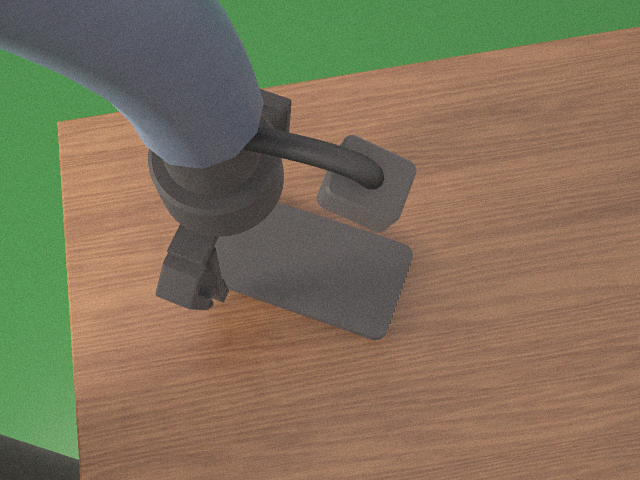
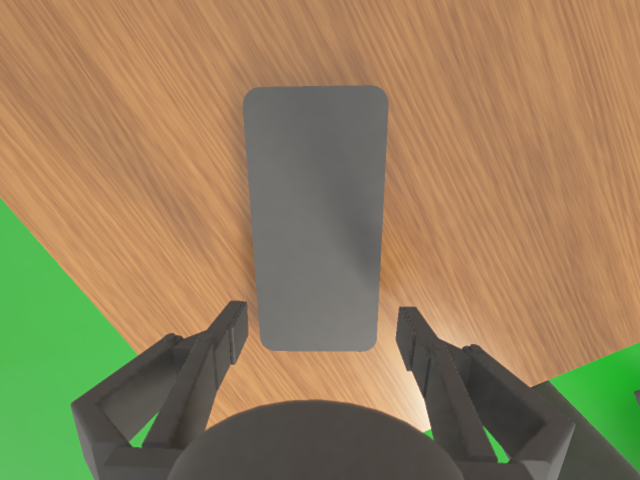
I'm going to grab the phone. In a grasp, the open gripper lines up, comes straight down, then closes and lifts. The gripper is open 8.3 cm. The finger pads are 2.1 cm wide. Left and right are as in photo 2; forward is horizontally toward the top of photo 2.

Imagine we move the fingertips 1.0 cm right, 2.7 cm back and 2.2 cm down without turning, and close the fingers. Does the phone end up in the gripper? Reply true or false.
false

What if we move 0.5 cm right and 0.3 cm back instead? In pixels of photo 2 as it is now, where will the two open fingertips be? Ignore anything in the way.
(257, 322) and (405, 327)

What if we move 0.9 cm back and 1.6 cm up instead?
(241, 350) and (402, 356)
